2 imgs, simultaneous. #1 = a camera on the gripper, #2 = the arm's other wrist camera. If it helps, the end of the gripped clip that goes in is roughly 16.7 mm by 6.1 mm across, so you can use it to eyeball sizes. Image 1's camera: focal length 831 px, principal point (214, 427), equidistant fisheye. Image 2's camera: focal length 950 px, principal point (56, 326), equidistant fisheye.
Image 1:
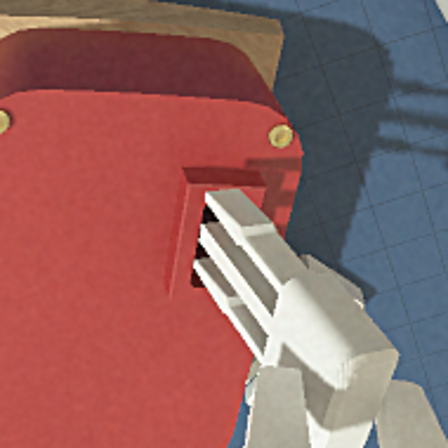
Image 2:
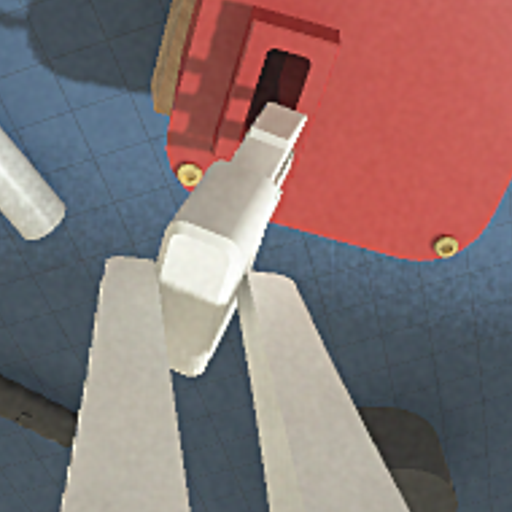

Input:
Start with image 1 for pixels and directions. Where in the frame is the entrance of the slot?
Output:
(216, 247)

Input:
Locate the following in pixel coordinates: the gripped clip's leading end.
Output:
(216, 228)

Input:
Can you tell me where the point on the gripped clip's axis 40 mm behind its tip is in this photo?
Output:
(341, 393)

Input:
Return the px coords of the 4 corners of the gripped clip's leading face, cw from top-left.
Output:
(205, 191), (240, 188), (225, 262), (193, 267)

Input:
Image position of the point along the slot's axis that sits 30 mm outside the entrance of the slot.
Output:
(254, 361)

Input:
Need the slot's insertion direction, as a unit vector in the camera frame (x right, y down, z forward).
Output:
[-0.18, -0.72, 0.67]

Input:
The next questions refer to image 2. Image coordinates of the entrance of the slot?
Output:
(274, 102)

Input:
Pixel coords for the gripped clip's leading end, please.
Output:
(274, 151)

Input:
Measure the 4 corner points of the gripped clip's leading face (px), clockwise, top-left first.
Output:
(268, 101), (306, 115), (279, 198), (243, 184)

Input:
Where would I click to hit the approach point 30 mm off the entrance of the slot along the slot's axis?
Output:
(275, 212)

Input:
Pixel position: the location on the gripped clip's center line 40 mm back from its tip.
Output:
(194, 288)

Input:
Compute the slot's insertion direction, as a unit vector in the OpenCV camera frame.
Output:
[0.18, -0.65, 0.74]

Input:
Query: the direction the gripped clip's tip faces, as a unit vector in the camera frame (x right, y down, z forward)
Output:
[0.42, -0.55, 0.72]

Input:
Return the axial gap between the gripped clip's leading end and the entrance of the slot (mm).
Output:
4 mm

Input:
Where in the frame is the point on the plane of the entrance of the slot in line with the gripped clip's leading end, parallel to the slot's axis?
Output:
(274, 139)

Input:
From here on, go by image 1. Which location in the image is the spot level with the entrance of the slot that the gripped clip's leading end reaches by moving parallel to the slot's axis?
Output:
(212, 216)

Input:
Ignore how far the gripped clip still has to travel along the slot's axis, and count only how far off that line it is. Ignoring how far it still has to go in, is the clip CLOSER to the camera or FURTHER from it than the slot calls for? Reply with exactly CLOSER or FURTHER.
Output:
CLOSER

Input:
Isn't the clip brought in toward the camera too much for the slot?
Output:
Yes

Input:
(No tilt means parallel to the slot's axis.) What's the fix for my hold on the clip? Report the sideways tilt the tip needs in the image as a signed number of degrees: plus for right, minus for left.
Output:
13°

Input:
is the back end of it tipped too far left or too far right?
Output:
right

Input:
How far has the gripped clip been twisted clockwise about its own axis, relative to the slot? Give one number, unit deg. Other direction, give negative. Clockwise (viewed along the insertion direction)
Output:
-2

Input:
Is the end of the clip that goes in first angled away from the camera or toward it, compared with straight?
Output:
toward
